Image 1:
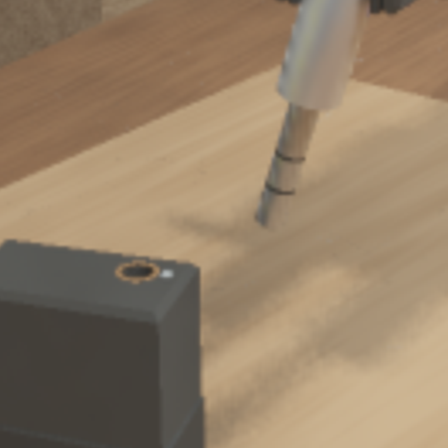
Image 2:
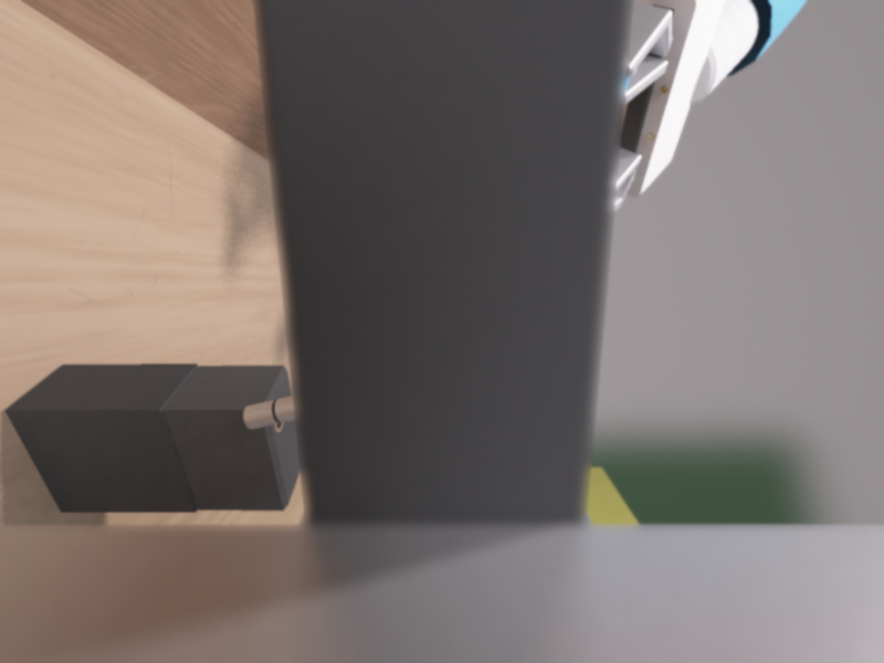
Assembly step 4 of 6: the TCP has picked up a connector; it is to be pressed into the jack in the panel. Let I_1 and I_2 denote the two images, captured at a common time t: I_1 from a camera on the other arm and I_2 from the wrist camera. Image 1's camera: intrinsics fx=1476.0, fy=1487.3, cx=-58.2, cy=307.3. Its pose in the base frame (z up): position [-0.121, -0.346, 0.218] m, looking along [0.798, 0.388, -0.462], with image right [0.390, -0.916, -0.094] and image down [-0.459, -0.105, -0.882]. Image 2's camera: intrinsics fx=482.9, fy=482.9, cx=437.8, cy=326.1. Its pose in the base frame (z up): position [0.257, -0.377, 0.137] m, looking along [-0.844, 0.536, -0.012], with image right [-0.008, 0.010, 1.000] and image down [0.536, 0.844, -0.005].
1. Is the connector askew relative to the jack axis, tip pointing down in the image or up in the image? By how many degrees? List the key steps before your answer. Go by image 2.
Tip at (247, 418)
10 mm back along its center line: (281, 410)
If it were straight, that would be at (284, 418)
The difference has a component of 7.3 px up in the image
At about 3.8 px/mm, that's 7.3 / 3.8 = 1.9 mm
Its tail end leans asin(1.9 / 10) = 11° that way, so its tip points down in the image
Answer: Down, 11 deg
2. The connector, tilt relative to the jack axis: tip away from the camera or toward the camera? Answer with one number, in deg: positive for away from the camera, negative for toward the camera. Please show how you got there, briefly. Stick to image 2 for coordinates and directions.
If it were straight, the connector would be seen about 68° from end-on
It's seen about 59° from end-on
Its tail end leans 68 - 59 = 9° toward the camera, so its tip points away from the camera
Answer: 9
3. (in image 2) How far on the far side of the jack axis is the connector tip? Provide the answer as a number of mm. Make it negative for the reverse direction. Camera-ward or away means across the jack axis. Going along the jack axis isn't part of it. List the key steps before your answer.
Image 2: tip at (247, 418), jack at (279, 418)
Image 1: tip at (268, 224), jack at (137, 271)
Let g be the gap along the axis, d the offset away from image 2's camera, and s the offset downward in image 2
s ≈ -0.2 mm
In image 2 it looks -8.2 mm out along the axis: 0.95 g + 0.32 d = -8.2
In image 1 it looks 27.5 mm across the axis (right is positive): -0.87 d - 0.49 s = 27.5
Solving: g = 2.0 mm, d = -31.5 mm
Answer: -31.5
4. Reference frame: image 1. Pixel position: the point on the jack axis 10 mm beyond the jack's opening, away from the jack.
(135, 226)
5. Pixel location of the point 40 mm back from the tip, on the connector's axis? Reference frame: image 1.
(322, 48)
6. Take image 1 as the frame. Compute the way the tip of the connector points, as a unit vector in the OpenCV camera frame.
[-0.14, 0.82, 0.55]
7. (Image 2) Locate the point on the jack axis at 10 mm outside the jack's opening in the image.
(309, 418)
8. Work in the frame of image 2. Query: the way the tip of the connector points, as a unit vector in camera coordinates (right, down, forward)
[-0.96, 0.23, 0.15]
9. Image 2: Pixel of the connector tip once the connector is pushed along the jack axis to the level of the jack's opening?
(239, 418)
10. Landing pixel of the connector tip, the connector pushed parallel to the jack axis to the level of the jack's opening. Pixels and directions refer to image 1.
(268, 233)
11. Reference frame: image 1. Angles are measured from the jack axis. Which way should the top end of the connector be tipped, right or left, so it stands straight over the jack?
It should be tipped left.
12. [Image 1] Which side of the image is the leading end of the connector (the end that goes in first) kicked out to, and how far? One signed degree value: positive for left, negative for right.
14°
